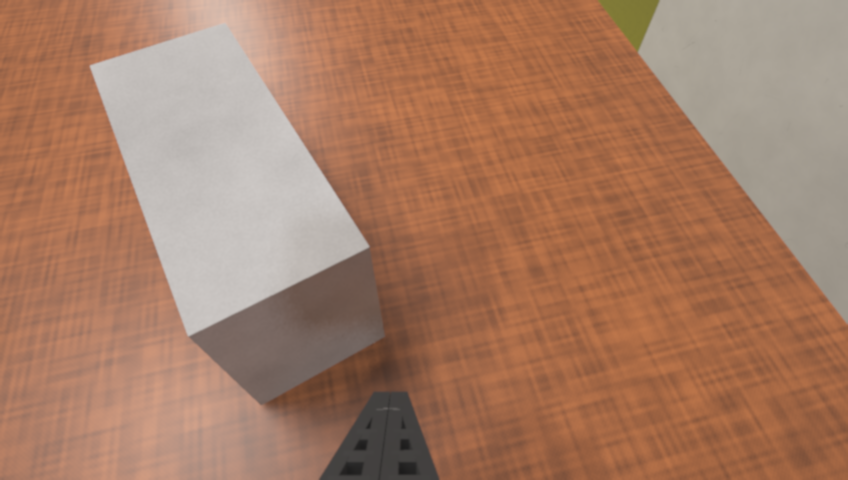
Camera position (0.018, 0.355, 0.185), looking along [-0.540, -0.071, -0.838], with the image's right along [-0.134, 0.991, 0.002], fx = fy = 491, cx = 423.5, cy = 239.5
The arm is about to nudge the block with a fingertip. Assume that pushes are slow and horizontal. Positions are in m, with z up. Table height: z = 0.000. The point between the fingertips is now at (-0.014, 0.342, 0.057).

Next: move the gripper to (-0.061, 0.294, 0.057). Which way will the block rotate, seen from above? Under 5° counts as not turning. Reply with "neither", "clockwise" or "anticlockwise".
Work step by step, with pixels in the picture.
The push goes from (390, 402) to (266, 230).
In the picture, it goes mostly up.
The center of mass is at (242, 205). Projected to the push's height, it's at (221, 164).
The push's line passes through the center of mass.
Pushing up, through the center of mass, slides it with almost no turn.
Answer: neither
